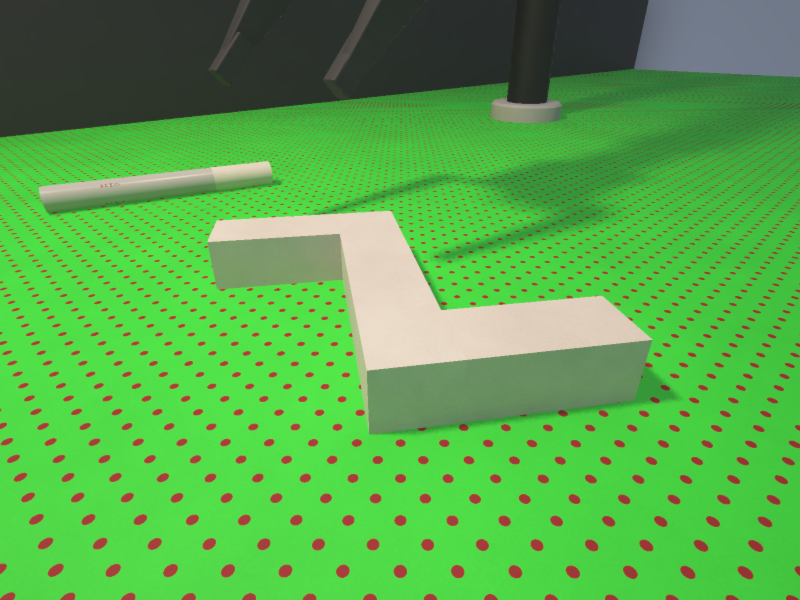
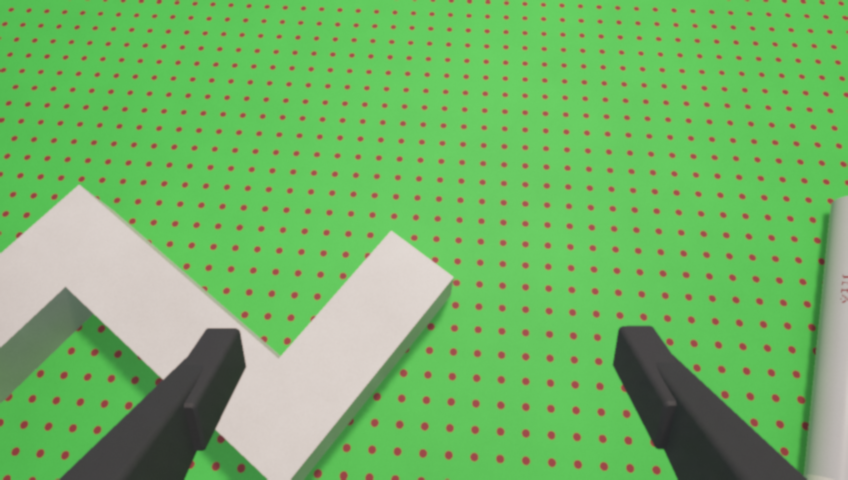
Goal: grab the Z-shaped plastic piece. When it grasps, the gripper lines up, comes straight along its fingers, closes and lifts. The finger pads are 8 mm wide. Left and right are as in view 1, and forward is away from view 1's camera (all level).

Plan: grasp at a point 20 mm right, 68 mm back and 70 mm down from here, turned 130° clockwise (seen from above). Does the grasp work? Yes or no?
No
